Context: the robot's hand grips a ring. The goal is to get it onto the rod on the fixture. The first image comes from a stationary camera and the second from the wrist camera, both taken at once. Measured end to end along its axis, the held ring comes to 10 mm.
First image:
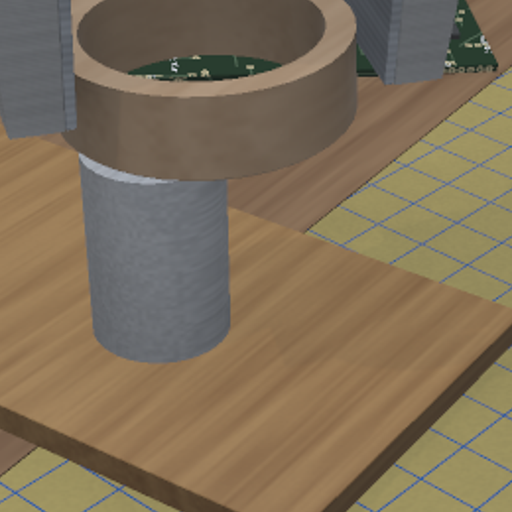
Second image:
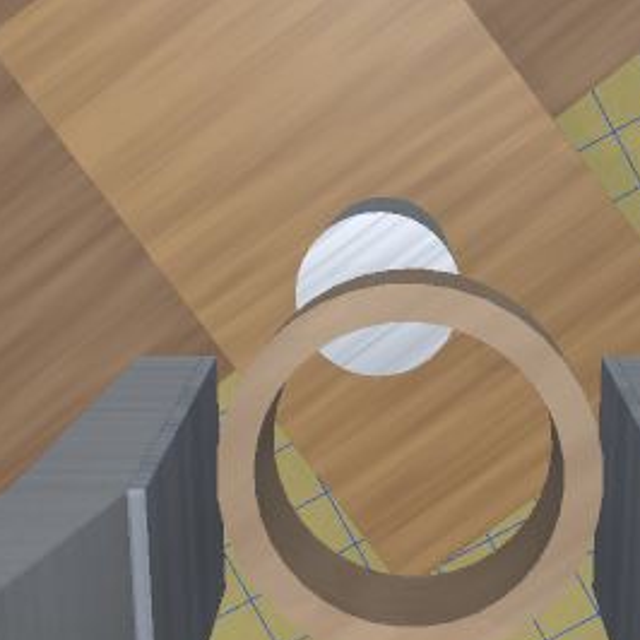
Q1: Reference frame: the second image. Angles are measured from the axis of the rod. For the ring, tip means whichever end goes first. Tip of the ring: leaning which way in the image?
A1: Right
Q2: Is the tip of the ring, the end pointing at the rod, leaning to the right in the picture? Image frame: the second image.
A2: Yes
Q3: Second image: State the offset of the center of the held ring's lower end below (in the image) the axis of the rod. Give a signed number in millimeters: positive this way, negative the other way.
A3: +12.9
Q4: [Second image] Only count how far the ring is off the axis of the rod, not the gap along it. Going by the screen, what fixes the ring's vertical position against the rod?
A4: Bring it higher
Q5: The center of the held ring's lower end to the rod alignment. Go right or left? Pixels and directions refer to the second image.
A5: Left
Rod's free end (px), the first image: (152, 147)
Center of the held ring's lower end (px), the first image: (207, 107)
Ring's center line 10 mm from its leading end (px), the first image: (202, 28)
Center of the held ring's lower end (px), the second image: (412, 440)
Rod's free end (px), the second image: (378, 294)
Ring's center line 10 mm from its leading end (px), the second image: (408, 474)
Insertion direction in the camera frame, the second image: [0.00, -0.06, 1.00]
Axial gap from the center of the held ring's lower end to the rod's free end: 11.3 mm
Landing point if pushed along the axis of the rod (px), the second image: (411, 408)
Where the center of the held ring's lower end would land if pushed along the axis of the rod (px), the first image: (210, 191)
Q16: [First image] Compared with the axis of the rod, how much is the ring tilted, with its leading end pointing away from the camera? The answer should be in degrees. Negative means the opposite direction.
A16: 0
